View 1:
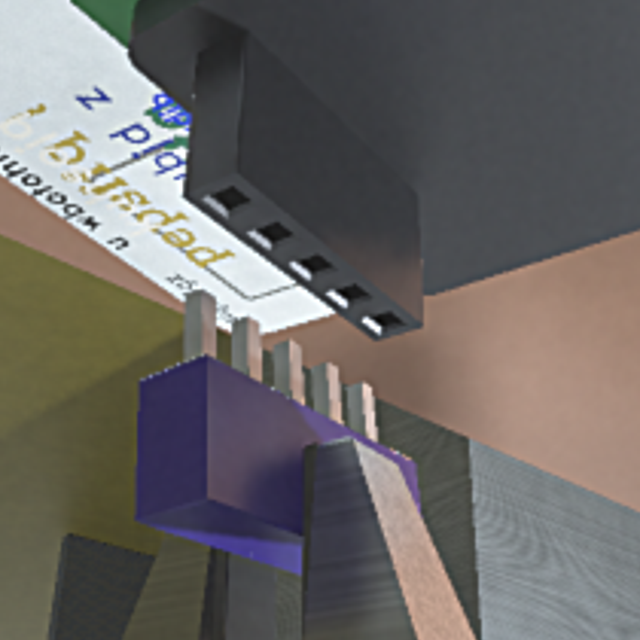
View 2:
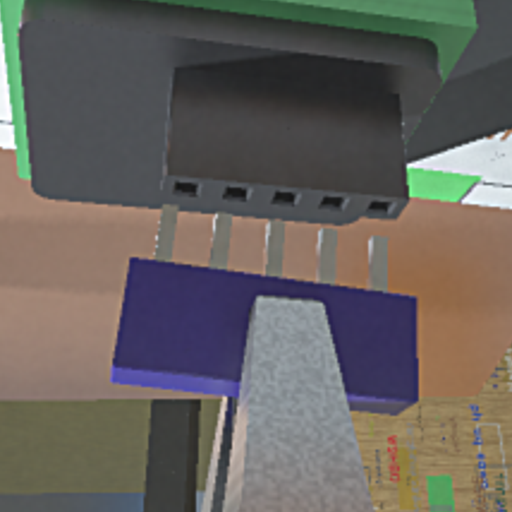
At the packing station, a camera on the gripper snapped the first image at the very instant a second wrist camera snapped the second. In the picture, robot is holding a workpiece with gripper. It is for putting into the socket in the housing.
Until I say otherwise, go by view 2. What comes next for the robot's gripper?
Swing the workpiece's back end 4.1 degrees to the right and 2.3 degrees toward the viewer, pivoting on its leading end. Shift the workpiece 1.6 mm to the right and 6.2 mm away from the viewer. Then slide it straight in.
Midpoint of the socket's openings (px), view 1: (313, 267)
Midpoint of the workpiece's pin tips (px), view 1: (286, 345)
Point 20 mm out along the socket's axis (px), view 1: (310, 423)
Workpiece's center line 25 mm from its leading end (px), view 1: (298, 555)
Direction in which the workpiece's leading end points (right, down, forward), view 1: [-0.06, -0.84, 0.53]
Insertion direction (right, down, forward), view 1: [0.02, -0.84, 0.55]
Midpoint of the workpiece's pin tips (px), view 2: (276, 224)
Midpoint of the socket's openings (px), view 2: (286, 199)
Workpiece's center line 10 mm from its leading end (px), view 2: (271, 287)
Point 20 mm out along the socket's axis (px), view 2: (287, 317)
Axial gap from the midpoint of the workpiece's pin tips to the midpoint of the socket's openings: 7.7 mm
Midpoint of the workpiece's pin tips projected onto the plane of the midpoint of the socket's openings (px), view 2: (276, 179)
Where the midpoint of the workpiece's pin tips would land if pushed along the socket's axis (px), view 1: (288, 290)
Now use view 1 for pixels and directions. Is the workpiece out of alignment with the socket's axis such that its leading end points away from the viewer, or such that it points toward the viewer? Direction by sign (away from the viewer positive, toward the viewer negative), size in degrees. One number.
-1.0
